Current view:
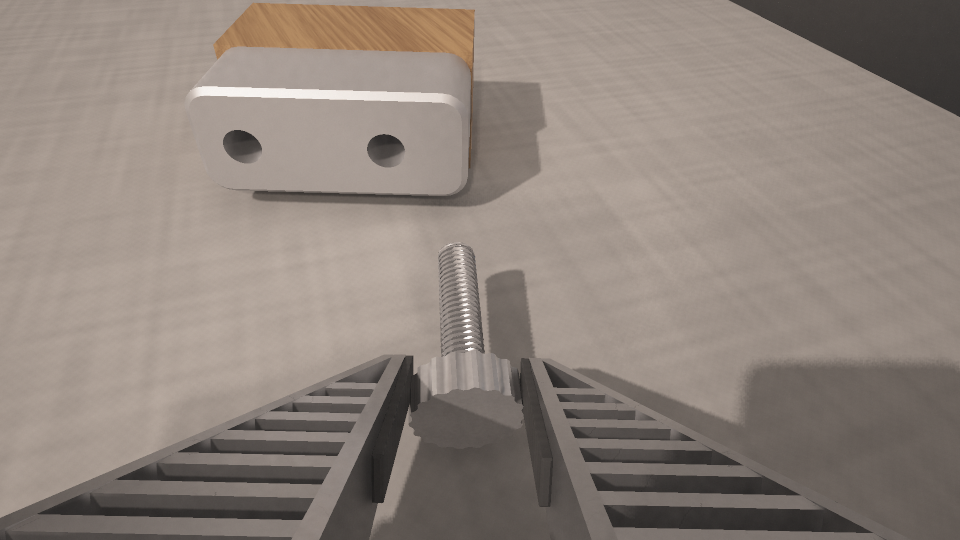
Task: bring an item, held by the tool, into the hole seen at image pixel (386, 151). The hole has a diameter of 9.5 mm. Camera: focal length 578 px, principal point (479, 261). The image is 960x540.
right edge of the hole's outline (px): (405, 154)
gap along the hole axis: 33.9 mm
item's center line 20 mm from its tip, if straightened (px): (451, 324)
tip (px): (456, 254)
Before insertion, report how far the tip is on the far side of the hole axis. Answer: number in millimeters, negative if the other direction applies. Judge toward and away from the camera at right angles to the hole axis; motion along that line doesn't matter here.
1.1
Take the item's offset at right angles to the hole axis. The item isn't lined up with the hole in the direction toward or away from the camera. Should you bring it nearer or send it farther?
Nearer
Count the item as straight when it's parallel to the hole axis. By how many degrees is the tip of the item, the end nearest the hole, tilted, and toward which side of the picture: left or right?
6° to the left
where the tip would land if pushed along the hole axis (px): (461, 168)
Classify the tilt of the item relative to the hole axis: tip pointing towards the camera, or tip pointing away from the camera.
towards
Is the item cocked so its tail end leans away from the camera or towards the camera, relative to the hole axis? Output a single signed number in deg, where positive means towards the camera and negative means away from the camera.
-3
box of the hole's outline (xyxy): [367, 134, 405, 167]
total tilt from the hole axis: 6 degrees
